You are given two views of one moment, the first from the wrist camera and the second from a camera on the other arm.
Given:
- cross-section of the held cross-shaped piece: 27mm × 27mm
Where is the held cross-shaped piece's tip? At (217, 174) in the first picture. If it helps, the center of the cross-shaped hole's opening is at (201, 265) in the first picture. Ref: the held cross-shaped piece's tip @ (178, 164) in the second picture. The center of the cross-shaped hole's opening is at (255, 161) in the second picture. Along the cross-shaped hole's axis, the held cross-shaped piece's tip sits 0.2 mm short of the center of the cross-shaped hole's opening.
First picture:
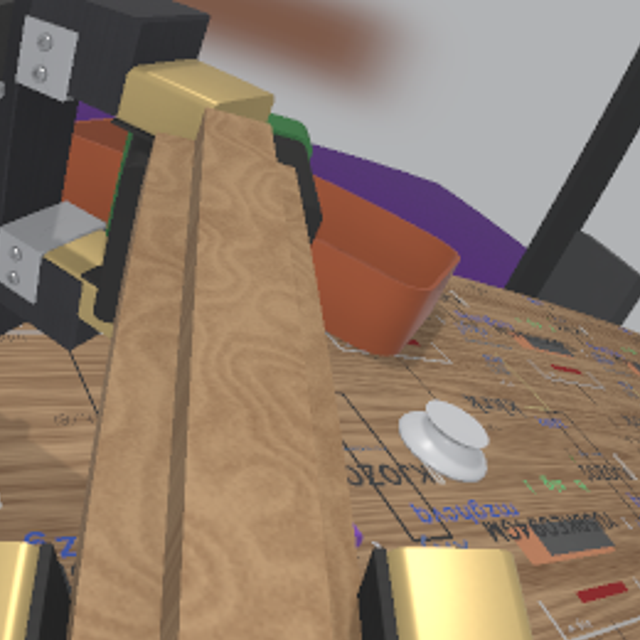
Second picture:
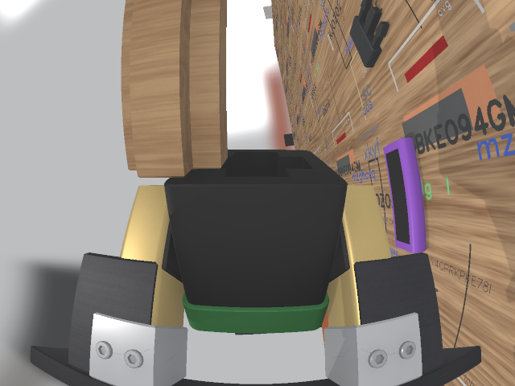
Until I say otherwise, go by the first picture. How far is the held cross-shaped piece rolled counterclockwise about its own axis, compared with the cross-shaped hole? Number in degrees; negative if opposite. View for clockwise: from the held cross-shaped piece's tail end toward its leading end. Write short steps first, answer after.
Across its leading end, its midline runs from (151, 158) to (281, 192)
Matched to the cross-shaped hole, that would run from (151, 159) to (281, 191)
So it's rolled about 1° clockwise
Final answer: -1

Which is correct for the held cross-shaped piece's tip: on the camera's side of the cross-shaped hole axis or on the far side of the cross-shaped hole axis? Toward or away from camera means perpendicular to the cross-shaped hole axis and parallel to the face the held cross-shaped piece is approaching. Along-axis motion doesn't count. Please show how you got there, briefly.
The first picture: leading end at (217, 174), cross-shaped hole at (201, 265)
The second picture: leading end at (178, 164), cross-shaped hole at (255, 161)
Let g be the gap along the axis, d the offset away from the first picture's camera, and s the offset to the right in the first picture
s ≈ 2.6 mm
In the first picture it looks -18.6 mm out along the axis: 0.53 g + 0.84 d - 0.01 s = -18.6
In the second picture it looks -0.4 mm out along the axis: 0.97 g + 0.05 d + 0.22 s = -0.4
Solving: g = 0.1 mm, d = -22.2 mm
Final answer: camera's side

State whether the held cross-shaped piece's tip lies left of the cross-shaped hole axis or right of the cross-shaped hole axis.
right
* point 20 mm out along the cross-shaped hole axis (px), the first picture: (198, 320)
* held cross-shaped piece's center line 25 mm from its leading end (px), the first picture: (216, 235)
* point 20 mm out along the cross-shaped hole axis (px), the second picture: (255, 91)
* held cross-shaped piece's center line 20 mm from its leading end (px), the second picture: (174, 94)
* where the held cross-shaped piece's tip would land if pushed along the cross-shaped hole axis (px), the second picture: (178, 164)
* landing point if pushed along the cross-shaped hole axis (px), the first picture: (217, 174)
